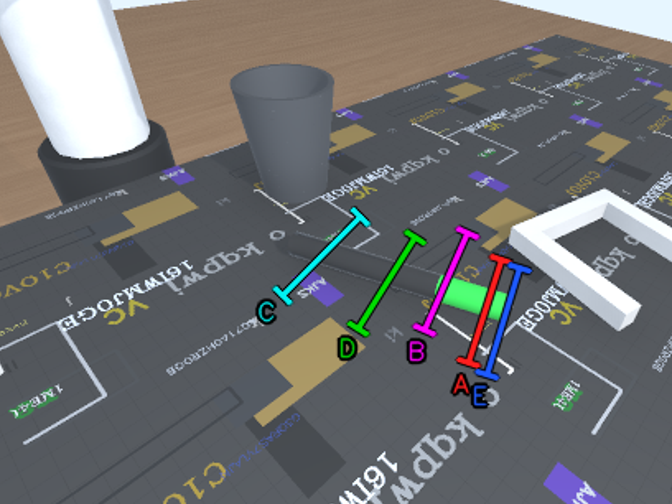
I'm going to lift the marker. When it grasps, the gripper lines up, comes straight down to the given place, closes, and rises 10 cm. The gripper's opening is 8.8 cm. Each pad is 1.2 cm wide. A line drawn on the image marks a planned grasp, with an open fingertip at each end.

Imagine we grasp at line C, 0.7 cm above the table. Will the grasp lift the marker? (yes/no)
yes
